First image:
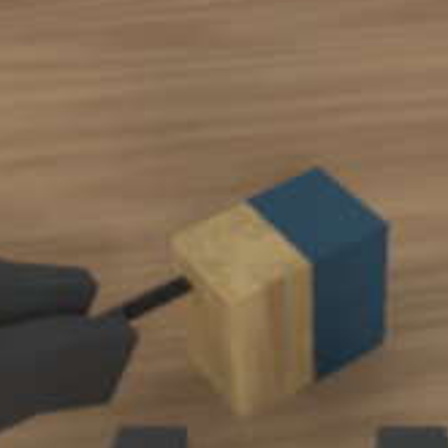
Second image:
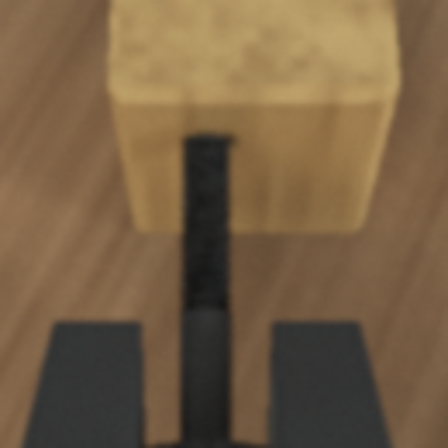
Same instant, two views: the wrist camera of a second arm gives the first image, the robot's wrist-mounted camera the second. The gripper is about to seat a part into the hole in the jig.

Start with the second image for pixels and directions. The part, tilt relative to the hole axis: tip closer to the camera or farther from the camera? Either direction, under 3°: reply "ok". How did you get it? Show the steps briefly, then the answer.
If it were straight, the part would be seen about 68° from end-on
It's seen about 68° from end-on
Its rear end leans 68 - 68 = 0°
So: ok
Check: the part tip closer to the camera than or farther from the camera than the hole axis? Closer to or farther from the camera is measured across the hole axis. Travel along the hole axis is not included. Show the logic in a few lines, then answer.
The second image: tip at [206, 141], hole at [210, 143]
The first image: tip at [186, 283], hole at [193, 293]
Let g be the gap along the axis, d the offset away from the second image's camera, and s the offset to the right in the second image
s ≈ -0.5 mm
In the second image it looks -0.2 mm out along the axis: 0.93 g + 0.38 d = -0.2
In the first image it looks -3.6 mm across the axis (down is positive): 0.67 d + 0.74 s = -3.6
Solving: g = 1.8 mm, d = -4.8 mm
So: closer
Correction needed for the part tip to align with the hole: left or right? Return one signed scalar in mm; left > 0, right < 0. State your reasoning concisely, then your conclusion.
Tip at [206, 141], hole at [210, 143]
Gap along the axis ≈ 1.8 mm
Pushed straight in, it lands at [206, 127]
Its miss has a component of 4.2 px left
Scale that way ≈ 8.3 px/mm
Offset = 4.2 / 8.3 = 0.5 mm
So: -0.5
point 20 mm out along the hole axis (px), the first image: [133, 323]
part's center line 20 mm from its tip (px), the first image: [124, 313]
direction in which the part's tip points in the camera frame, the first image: [0.82, -0.36, 0.44]
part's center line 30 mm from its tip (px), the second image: [205, 402]
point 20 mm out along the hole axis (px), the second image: [210, 305]
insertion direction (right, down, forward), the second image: [0.00, -0.87, 0.49]
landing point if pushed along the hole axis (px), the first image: [191, 280]
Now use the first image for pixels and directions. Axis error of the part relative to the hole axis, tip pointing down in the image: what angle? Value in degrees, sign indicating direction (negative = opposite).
0
